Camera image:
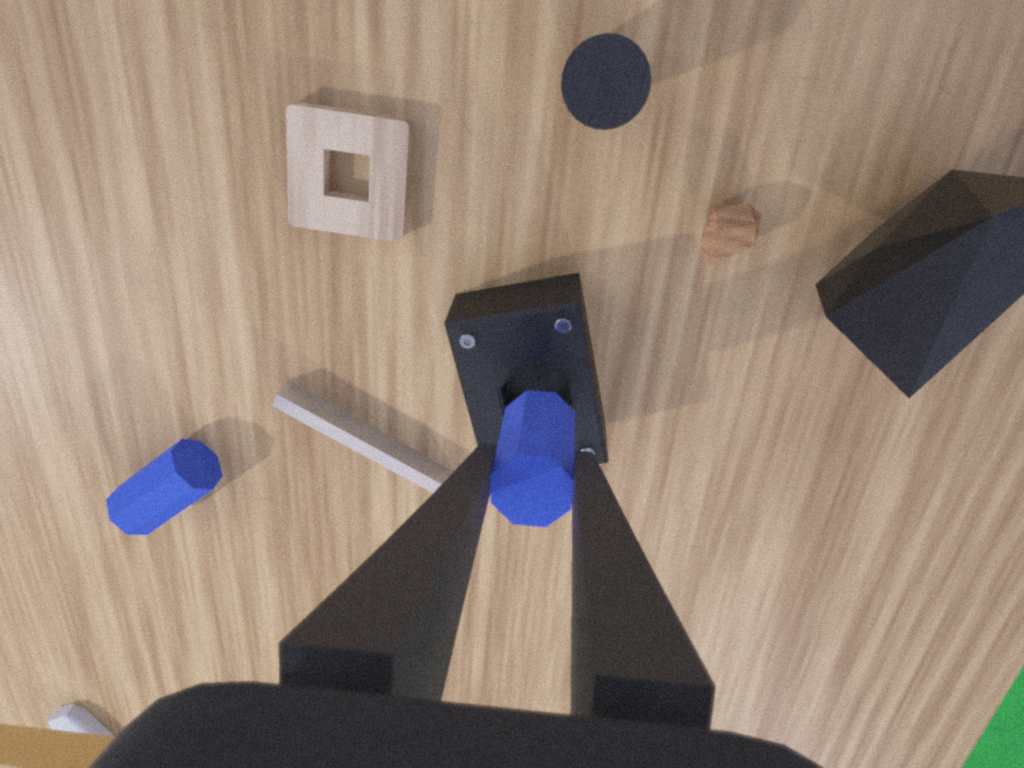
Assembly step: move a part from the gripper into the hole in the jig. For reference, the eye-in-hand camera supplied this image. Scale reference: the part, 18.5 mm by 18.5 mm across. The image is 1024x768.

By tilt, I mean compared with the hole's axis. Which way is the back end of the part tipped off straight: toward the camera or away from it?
The back end is tipped toward the camera.
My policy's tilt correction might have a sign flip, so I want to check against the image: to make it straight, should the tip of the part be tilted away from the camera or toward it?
The tip should be tilted toward the camera.
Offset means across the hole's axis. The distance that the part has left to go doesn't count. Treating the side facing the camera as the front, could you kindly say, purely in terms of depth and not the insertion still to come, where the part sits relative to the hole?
Behind it
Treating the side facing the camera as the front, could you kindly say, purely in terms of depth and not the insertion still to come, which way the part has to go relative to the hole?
Toward the front
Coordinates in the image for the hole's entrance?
(536, 397)
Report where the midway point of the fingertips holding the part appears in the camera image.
(535, 455)
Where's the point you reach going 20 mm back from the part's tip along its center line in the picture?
(535, 459)
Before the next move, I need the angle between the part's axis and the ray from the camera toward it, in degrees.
27
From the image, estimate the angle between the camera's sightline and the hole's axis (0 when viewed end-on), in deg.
30
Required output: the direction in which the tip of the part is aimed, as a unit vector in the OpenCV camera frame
[0.09, -0.40, 0.91]
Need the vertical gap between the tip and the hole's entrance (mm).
9.8
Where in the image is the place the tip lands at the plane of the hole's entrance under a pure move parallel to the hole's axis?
(540, 404)
